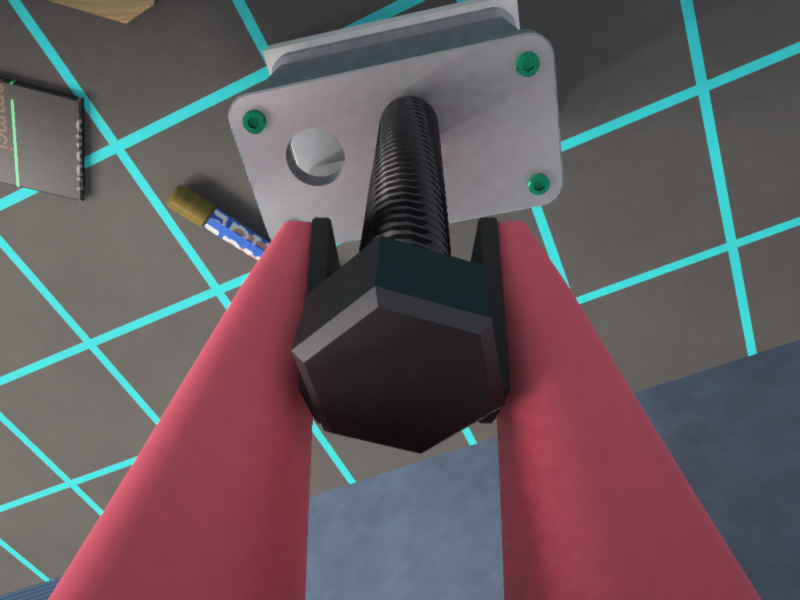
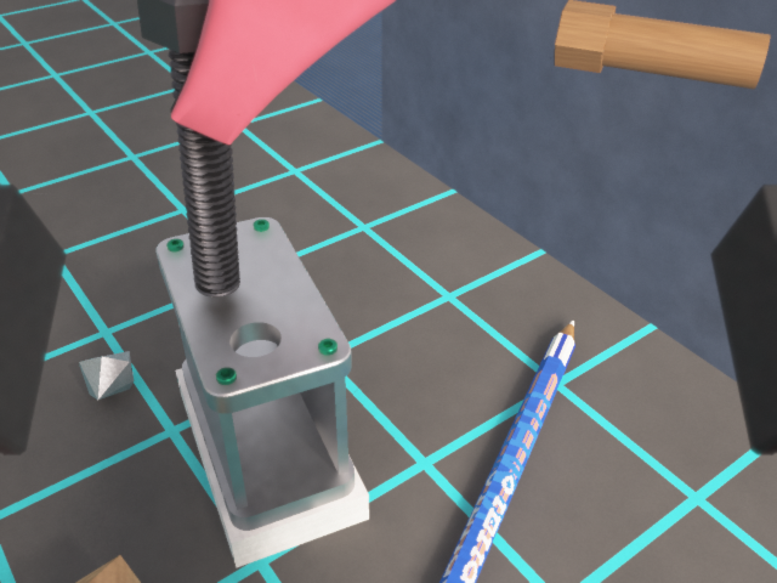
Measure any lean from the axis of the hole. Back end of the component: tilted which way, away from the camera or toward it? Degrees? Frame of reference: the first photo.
Away from the camera, 4°
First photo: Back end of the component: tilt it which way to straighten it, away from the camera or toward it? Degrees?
Toward the camera, 4°
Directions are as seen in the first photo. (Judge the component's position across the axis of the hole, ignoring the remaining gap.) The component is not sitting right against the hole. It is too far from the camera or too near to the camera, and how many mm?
Too near to the camera, by 13 mm.
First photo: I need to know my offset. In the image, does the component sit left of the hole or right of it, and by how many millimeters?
Right of it, 17 mm
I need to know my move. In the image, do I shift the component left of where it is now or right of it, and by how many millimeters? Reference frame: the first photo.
Left of it, 17 mm
